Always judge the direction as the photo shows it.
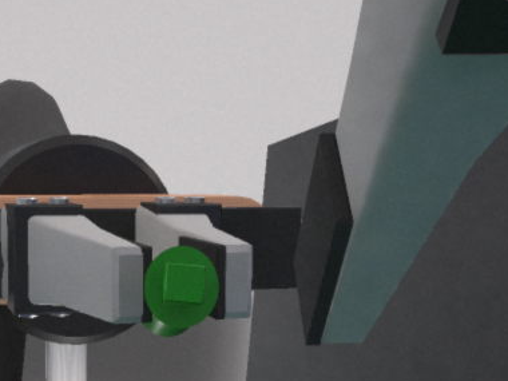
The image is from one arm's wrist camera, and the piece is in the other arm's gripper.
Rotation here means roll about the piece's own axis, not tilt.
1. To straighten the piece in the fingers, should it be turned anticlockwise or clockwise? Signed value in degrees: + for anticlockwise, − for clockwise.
9
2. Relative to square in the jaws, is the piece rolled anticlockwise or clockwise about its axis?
clockwise
